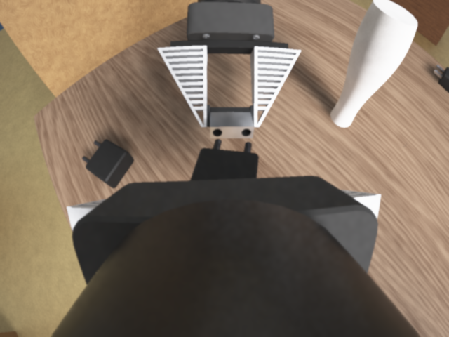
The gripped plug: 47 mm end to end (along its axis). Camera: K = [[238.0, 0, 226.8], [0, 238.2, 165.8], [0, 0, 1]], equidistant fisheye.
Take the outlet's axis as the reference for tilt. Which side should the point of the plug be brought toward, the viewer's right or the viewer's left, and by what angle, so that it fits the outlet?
The viewer's left, 12.0°
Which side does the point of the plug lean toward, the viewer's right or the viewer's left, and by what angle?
The viewer's right, 12.0°
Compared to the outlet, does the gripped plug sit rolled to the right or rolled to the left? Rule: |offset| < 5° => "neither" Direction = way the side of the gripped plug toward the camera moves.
neither
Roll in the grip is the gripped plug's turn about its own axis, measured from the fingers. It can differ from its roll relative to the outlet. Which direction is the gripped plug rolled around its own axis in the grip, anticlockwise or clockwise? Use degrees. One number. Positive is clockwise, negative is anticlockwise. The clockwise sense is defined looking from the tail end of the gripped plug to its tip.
-0.1
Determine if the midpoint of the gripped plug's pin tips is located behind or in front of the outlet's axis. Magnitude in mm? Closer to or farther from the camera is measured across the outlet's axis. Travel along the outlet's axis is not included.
Behind, 0.1 mm
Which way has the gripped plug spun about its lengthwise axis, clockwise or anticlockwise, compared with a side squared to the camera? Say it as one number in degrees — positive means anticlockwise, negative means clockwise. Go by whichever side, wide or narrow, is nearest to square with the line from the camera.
8.7
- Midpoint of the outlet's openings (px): [231, 132]
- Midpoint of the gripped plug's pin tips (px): [233, 142]
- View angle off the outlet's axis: 38.7°
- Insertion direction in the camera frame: [-0.05, -0.73, 0.69]
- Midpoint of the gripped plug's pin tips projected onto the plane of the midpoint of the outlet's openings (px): [232, 132]
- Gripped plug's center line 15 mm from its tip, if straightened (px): [235, 159]
